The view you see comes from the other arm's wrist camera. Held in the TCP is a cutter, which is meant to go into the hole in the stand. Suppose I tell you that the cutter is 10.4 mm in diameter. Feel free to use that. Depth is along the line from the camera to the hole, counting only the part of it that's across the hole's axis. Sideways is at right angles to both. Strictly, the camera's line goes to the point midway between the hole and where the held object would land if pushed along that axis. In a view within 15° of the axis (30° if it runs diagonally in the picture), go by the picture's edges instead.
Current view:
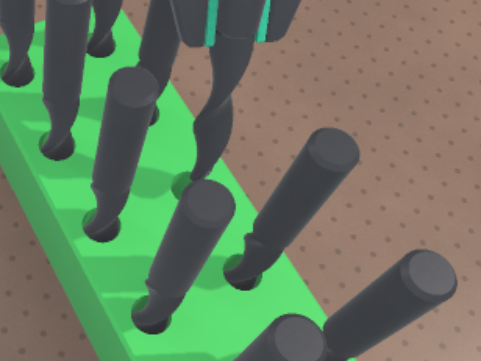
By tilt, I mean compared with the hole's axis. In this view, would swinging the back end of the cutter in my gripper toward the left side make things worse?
Yes

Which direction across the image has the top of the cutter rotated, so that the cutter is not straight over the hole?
Left

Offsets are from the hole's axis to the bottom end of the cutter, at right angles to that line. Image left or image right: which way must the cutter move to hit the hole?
Image left

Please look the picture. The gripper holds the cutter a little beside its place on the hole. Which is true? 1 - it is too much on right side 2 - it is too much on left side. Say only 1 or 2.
1

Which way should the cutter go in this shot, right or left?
It should go left.

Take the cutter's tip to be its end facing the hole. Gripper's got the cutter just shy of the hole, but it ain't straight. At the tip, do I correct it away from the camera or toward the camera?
Away

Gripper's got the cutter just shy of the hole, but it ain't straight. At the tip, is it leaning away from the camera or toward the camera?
Toward

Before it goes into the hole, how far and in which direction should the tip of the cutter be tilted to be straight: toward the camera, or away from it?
11° away from the camera

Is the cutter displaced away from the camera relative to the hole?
Yes

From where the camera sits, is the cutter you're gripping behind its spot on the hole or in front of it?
Behind

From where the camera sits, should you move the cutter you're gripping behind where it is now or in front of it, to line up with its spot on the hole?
In front
